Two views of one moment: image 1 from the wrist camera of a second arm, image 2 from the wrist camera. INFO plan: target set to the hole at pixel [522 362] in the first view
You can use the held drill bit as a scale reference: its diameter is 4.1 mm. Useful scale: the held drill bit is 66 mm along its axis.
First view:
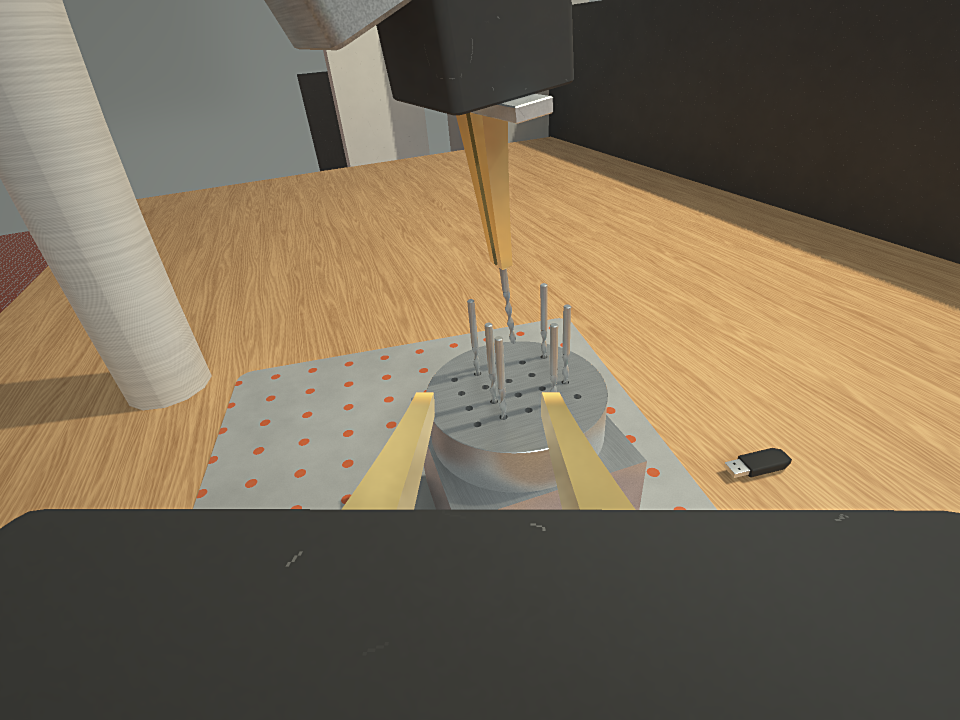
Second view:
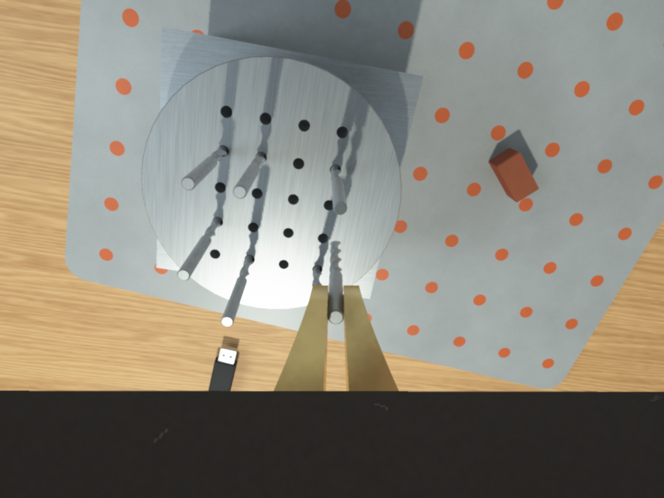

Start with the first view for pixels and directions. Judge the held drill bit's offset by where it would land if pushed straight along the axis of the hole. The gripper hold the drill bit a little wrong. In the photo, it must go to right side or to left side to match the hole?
Right side
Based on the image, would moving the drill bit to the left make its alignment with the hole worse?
Yes
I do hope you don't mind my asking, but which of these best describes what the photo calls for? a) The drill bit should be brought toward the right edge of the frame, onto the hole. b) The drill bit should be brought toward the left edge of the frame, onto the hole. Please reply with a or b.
a
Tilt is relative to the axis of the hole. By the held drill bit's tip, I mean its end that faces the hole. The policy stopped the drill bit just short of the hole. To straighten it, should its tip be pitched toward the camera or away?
Its tip should be pitched toward the camera.
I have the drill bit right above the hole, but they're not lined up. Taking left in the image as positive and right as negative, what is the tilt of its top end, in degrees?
4°
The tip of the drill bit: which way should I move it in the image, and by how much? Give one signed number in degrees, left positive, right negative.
4°
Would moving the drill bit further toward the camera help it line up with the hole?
Yes
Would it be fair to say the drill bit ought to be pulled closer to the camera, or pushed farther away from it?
pulled
